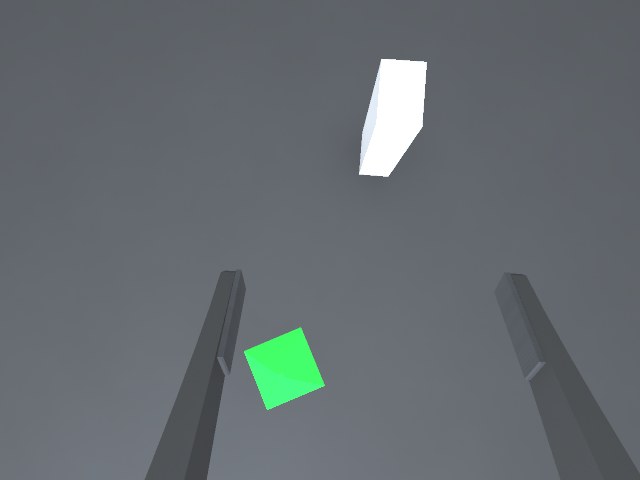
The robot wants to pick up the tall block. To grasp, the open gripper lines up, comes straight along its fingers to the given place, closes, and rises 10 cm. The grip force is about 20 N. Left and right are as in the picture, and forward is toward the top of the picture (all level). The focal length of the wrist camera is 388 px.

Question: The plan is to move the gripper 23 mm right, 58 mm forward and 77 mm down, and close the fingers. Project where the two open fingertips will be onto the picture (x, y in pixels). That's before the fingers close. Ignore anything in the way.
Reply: (311, 175) and (477, 176)

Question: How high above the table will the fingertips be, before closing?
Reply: 47 mm

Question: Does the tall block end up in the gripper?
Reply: No.

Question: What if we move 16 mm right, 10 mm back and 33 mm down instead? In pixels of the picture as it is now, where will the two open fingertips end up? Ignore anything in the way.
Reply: (292, 297) and (502, 300)

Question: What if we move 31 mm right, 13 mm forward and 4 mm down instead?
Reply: (324, 245) and (573, 247)

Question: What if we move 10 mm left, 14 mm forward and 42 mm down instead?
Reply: (241, 247) and (439, 249)

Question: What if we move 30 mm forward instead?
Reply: (244, 202) and (496, 204)
